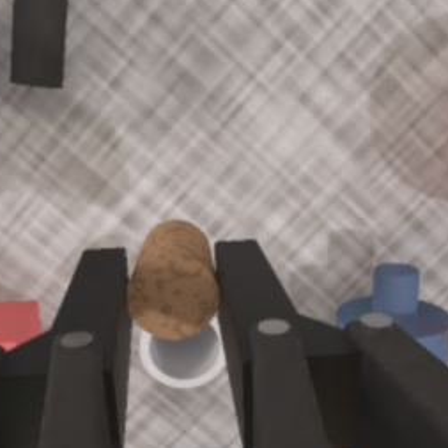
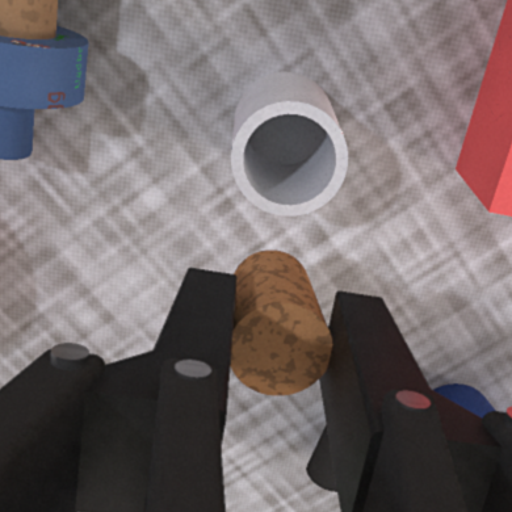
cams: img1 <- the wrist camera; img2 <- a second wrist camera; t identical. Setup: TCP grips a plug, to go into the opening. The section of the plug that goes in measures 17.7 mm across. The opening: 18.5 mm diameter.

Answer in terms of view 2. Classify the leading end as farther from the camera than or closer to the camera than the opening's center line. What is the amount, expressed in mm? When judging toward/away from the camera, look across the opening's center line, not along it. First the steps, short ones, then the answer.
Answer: View 2: leading end at [270, 286], opening at [289, 160]
View 1: leading end at [176, 252], opening at [184, 347]
Let g be the gap along the axis, d the offset away from view 2's camera, and s the offset to the right in view 2
s ≈ -6.1 mm
In view 2 it looks 25.1 mm out along the axis: 0.28 g + 0.96 d + 0.07 s = 25.1
In view 1 it looks -22.9 mm out along the axis: 0.42 g - 0.88 d + 0.23 s = -22.9
Solving: g = 2.8 mm, d = 25.8 mm
So: 25.8 mm farther
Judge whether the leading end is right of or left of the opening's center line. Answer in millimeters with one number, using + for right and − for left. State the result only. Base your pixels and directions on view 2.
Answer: -6.1
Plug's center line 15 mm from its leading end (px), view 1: [174, 274]
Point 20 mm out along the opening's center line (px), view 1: [186, 384]
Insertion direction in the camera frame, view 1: [-0.03, -0.32, 0.95]
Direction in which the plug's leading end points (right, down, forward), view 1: [0.01, -0.35, 0.94]
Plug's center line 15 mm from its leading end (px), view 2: [275, 317]
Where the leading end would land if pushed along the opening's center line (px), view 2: [270, 280]
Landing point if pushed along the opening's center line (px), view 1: [176, 249]
